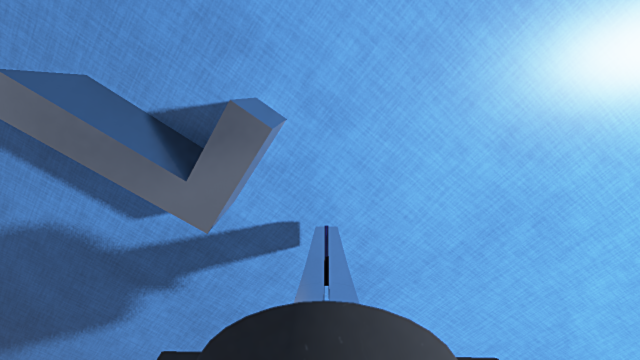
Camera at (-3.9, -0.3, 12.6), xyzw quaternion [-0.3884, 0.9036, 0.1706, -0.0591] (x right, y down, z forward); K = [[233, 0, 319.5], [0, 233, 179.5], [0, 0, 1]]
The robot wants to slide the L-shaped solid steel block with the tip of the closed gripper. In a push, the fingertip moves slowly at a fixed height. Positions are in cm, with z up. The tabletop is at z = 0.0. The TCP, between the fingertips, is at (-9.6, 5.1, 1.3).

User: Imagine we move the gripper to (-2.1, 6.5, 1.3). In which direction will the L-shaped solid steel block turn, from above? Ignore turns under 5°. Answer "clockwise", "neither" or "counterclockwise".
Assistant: neither
